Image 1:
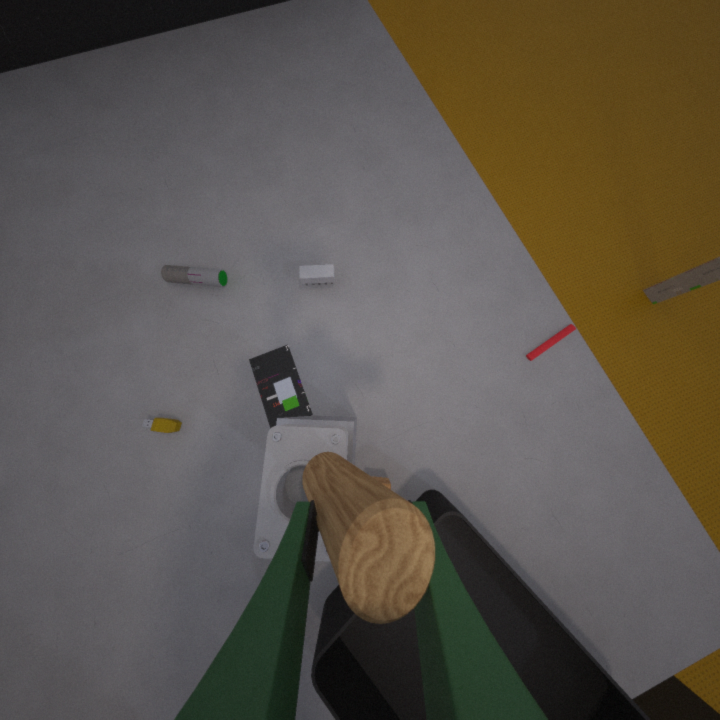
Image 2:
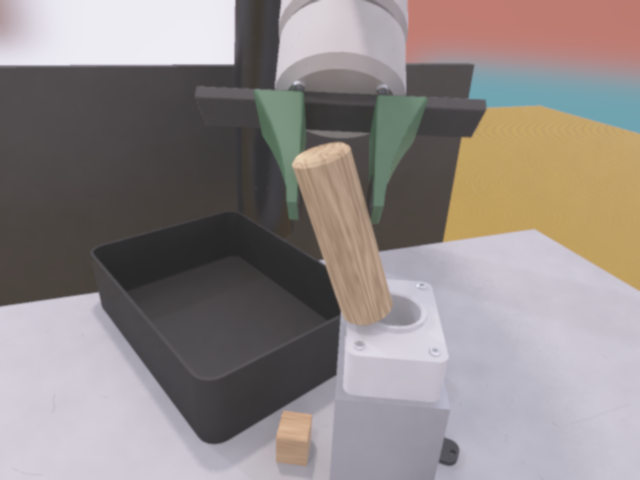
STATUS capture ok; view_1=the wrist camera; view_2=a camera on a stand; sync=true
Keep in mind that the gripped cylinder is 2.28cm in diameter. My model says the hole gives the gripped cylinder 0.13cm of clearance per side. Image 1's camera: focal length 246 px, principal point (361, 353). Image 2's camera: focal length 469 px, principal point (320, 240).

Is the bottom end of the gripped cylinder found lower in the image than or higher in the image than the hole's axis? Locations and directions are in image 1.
higher
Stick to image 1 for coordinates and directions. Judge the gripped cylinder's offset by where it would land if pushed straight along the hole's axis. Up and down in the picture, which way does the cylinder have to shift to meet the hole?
Down
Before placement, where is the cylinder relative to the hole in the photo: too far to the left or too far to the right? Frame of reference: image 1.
It's too far to the right.
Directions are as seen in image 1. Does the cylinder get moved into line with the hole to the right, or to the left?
left
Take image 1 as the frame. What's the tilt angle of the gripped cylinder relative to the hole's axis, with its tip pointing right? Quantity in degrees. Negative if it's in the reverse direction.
-19
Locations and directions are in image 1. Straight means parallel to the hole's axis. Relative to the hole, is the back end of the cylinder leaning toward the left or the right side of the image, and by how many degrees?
Toward the right side, 19 degrees
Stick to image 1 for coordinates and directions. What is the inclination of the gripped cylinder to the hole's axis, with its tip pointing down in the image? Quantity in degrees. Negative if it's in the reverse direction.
0
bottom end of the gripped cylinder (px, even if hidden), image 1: (325, 475)
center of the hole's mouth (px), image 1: (300, 493)
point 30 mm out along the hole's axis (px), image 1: (281, 518)
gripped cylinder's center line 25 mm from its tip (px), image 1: (337, 491)
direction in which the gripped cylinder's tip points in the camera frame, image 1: [-0.32, 0.22, 0.92]
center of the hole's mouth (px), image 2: (393, 308)
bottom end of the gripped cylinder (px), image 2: (368, 310)
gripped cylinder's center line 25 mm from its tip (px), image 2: (353, 263)
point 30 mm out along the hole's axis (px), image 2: (401, 251)
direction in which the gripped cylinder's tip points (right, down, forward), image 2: [0.29, 0.86, 0.43]
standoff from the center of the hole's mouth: 4.2 mm
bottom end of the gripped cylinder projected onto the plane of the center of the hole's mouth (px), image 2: (367, 318)
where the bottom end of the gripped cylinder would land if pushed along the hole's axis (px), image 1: (326, 473)
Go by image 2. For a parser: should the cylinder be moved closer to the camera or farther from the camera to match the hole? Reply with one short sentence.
It should be moved farther from the camera.
